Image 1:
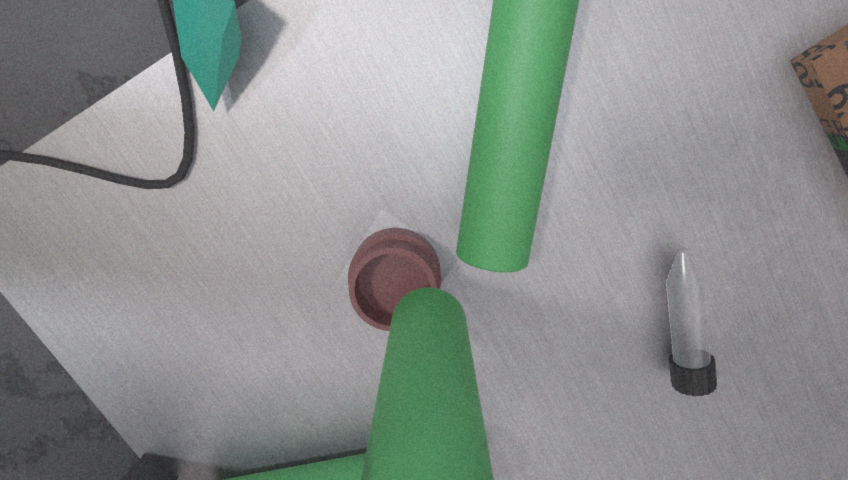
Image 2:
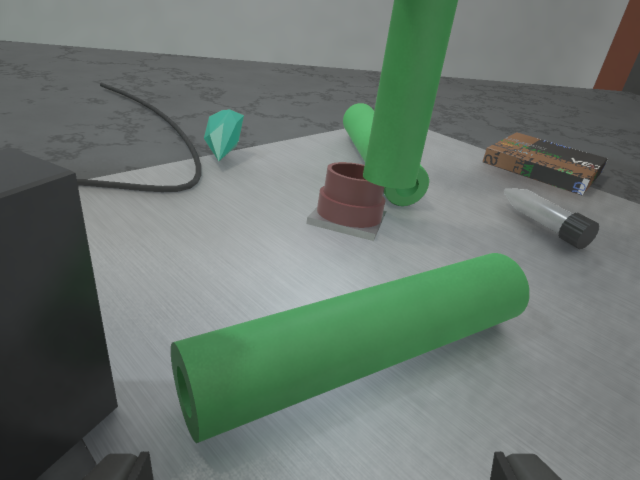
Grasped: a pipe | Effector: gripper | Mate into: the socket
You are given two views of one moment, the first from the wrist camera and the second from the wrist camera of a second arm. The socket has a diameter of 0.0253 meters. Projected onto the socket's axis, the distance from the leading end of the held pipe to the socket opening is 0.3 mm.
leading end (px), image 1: (428, 322)
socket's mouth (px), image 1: (392, 290)
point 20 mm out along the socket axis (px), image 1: (388, 311)
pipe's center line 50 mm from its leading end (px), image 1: (428, 399)
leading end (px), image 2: (389, 179)
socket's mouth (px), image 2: (356, 171)
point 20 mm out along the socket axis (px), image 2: (364, 130)
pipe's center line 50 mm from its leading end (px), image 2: (411, 67)
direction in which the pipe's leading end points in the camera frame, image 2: [-0.13, 0.90, 0.43]
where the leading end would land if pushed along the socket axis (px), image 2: (388, 180)
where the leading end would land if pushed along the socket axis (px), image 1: (428, 322)
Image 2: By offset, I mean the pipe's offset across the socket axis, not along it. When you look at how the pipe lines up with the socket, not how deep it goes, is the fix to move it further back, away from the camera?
Yes
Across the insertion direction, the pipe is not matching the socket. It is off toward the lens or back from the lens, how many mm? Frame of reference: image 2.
Toward the lens, 5.1 mm.
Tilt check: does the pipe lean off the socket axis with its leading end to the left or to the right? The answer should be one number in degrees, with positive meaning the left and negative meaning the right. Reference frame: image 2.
-1
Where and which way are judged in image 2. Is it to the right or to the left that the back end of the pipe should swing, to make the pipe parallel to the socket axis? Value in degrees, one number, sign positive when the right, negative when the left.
1
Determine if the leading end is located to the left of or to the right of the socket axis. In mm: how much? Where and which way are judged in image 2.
right, 15.8 mm
